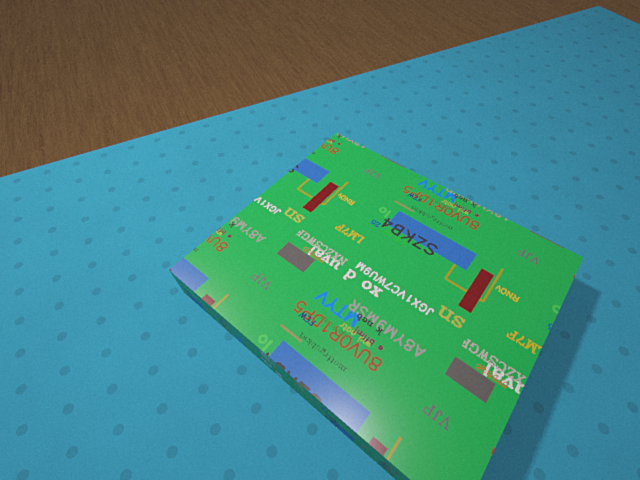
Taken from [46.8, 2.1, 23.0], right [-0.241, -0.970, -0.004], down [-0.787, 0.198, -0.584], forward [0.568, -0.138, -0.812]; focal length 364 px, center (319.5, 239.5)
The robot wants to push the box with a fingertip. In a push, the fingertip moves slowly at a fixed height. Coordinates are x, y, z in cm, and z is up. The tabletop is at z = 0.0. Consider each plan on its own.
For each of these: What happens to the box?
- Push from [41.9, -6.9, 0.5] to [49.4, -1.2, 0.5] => It slides, and turns clockwise by about 20° (seen from above).
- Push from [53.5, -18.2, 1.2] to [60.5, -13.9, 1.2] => It slides, and turns counterclockwise by about 25° (seen from above).
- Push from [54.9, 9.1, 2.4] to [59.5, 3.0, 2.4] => It slides, and turns clockwise by about 10° (seen from above).
